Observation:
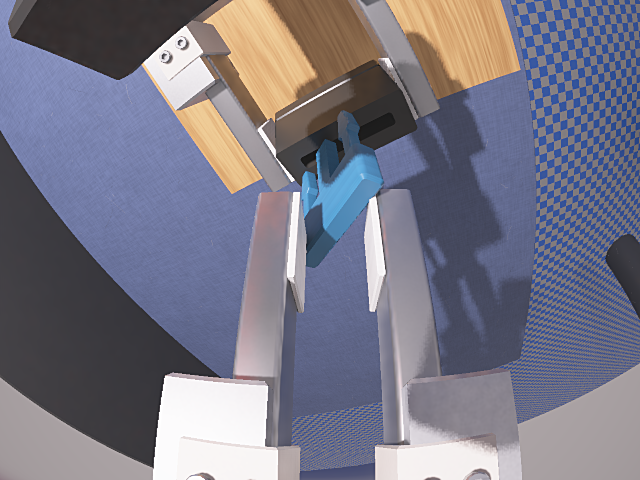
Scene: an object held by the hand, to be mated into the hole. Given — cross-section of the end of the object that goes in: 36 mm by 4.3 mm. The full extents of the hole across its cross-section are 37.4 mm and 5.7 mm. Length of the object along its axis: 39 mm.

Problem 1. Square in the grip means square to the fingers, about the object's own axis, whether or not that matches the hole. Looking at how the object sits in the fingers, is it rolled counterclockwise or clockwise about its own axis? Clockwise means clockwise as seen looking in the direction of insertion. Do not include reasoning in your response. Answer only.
clockwise

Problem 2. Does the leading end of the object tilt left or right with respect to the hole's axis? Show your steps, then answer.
Leading end at [325, 147]
30 mm back along its center line: [332, 206]
If it were straight, that would be at [339, 203]
The difference has a component of 7.1 px left
At about 3.45 px/mm, that's 7.1 / 3.45 = 2.1 mm
Its rear end leans asin(2.1 / 30) = 4° that way, so its leading end points right
Answer: right

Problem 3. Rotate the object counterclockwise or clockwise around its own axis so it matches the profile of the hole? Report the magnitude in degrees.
clockwise, 35 degrees

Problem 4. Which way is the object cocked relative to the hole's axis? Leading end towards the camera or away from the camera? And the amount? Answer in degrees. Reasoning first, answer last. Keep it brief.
If it were straight, the object would be seen about 34° from end-on
It's seen about 35° from end-on
Its rear end leans 35 - 34 = 1° away from the camera, so its leading end points towards the camera
Answer: towards, 1 degree

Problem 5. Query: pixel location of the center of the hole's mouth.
[347, 140]

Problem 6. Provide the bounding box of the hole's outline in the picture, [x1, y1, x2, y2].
[299, 111, 396, 169]

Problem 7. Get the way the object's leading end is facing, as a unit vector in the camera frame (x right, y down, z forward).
[-0.06, -0.78, 0.63]

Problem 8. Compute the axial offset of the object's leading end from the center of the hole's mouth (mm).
1.1 mm

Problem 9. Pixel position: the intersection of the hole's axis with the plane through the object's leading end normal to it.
[348, 142]
